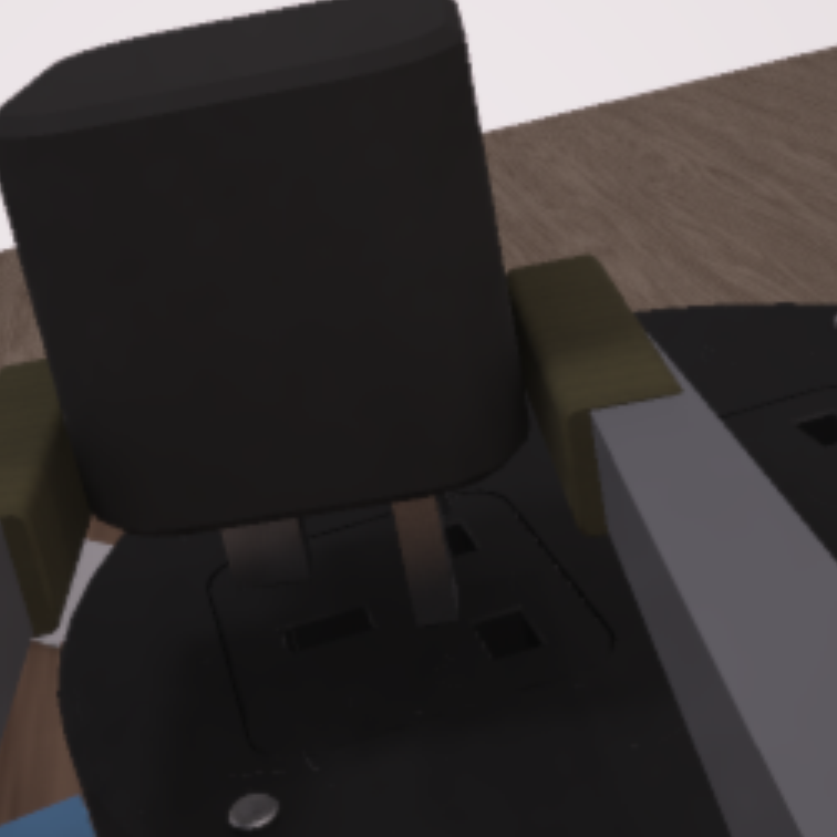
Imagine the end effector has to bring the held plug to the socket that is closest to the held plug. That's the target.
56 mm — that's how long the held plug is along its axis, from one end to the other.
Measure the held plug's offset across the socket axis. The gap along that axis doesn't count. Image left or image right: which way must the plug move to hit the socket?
Image right

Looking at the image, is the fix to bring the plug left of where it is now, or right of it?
The fix is to bring it right.

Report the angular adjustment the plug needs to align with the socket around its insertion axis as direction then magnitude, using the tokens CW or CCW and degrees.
CCW 14

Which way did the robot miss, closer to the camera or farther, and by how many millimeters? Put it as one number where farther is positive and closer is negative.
-3.8 mm

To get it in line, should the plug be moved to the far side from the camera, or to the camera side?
To the far side from the camera, 3.8 mm.

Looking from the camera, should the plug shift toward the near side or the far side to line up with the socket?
Far side
